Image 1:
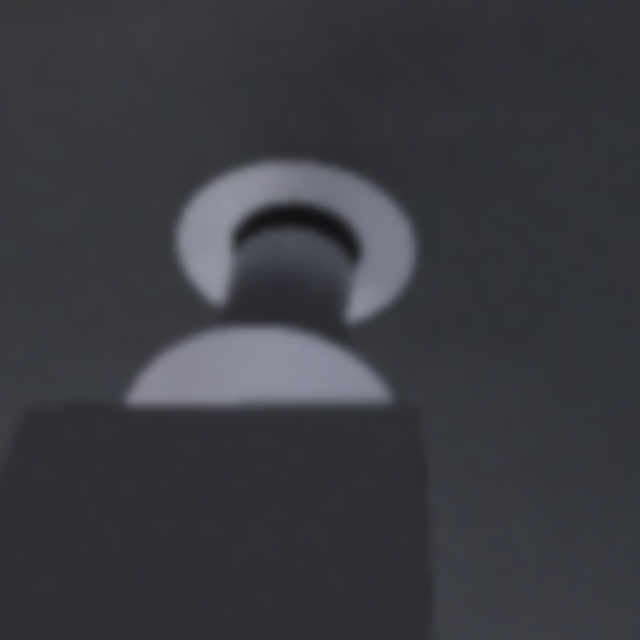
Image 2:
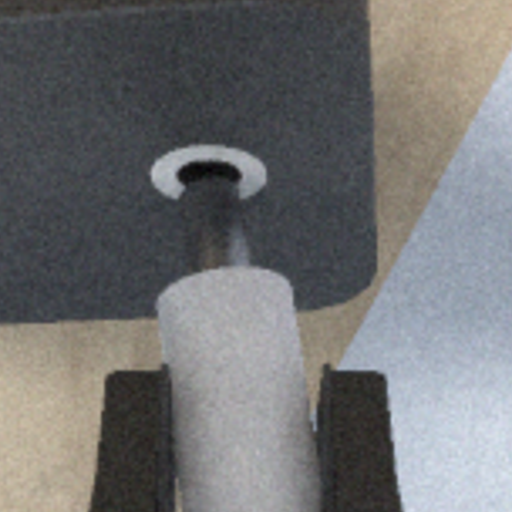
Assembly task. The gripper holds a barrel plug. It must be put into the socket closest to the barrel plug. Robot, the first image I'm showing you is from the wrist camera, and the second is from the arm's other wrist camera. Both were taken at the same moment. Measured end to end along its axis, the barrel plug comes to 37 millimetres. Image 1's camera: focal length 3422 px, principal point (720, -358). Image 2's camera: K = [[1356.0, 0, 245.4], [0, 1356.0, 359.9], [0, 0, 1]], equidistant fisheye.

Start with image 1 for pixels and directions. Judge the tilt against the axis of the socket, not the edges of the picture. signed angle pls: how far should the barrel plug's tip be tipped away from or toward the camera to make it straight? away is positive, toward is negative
-7.4°
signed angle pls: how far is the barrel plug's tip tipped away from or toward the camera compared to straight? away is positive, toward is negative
+7.4°
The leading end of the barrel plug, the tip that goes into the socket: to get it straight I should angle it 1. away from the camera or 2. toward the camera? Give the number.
2
